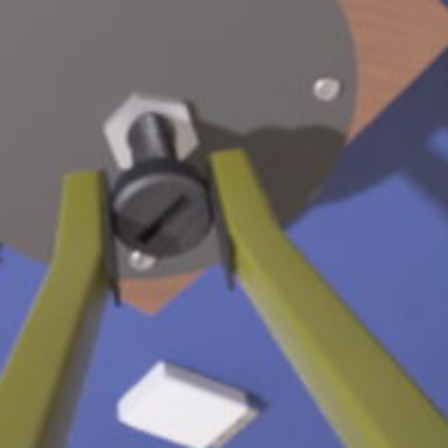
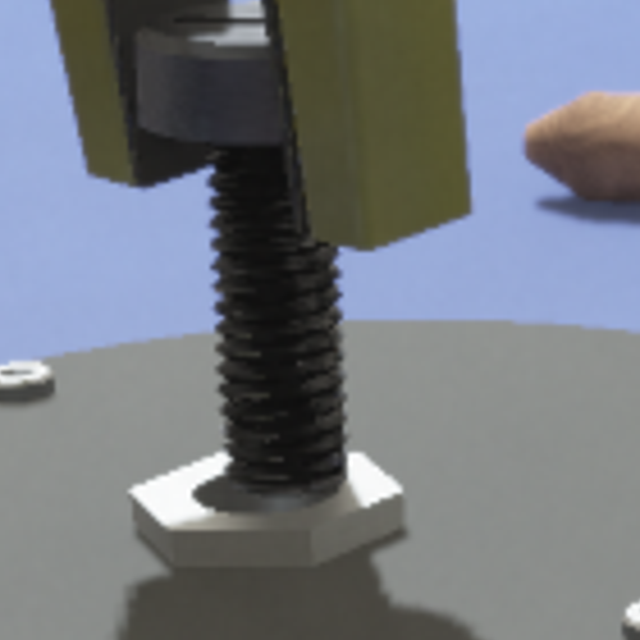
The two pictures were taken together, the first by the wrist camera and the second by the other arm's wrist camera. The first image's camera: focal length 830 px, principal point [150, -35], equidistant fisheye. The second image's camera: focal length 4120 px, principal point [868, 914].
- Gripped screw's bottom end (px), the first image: [150, 130]
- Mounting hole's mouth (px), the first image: [151, 137]
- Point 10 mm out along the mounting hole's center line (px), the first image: [155, 161]
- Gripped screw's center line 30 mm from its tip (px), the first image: [161, 205]
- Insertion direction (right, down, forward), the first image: [-0.07, -0.34, 0.94]
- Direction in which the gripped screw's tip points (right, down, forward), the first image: [-0.06, -0.29, 0.95]
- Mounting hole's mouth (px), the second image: [266, 489]
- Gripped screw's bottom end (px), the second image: [287, 478]
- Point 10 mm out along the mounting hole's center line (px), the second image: [254, 364]
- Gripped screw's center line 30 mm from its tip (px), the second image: [266, 89]
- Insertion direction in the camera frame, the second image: [0.03, 0.91, 0.42]
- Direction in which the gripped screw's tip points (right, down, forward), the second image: [0.00, 0.92, 0.39]
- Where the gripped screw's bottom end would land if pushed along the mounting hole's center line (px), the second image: [287, 483]
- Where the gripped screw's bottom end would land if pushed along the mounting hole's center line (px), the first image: [150, 129]

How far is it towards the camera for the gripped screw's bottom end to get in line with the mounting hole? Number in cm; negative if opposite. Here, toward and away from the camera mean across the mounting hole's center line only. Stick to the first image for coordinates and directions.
-0.20

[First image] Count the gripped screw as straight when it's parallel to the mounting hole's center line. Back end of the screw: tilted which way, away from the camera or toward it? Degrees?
Toward the camera, 2.6°

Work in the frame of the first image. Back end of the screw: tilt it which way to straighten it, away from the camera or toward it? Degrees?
Away from the camera, 2.6°
